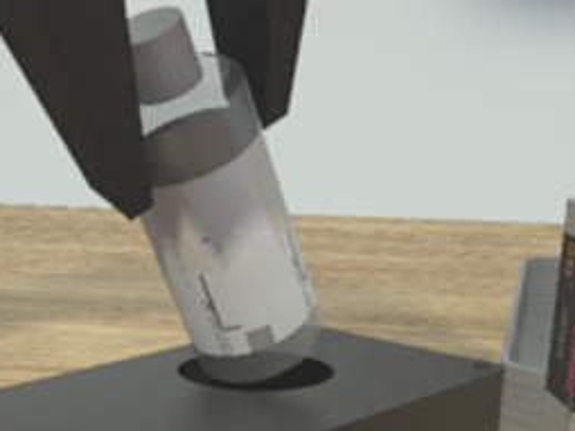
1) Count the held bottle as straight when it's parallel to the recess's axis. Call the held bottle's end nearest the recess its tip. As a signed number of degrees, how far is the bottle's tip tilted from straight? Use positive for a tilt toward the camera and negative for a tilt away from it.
-22°
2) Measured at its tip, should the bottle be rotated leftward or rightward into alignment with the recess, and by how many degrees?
Leftward, 18°
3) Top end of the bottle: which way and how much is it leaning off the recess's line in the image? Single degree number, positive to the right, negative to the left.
-18°
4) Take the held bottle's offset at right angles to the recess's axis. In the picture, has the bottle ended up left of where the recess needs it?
No
